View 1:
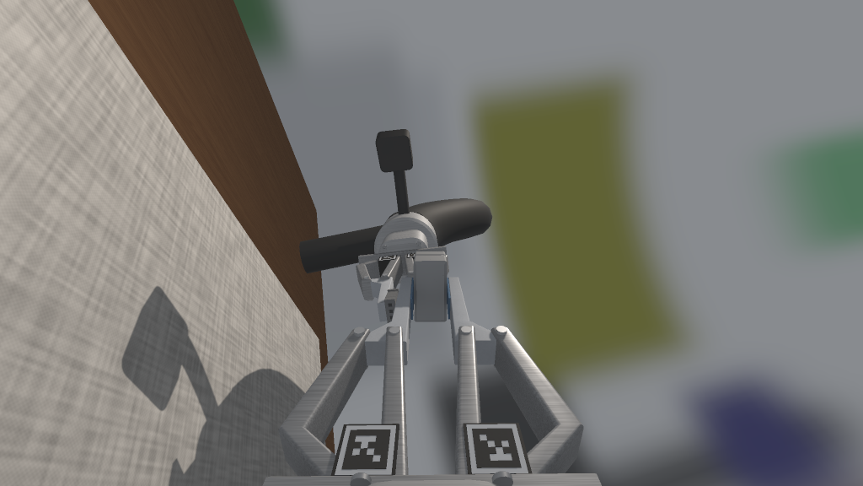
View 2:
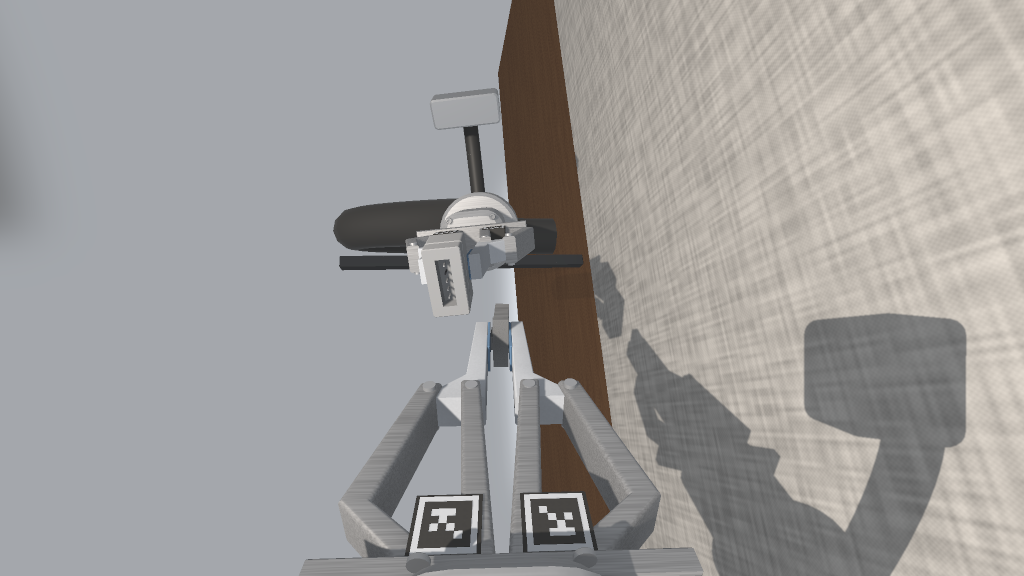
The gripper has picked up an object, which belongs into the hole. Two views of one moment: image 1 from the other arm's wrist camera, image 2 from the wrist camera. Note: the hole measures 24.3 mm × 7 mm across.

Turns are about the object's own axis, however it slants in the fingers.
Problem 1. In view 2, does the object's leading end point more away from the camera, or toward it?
away
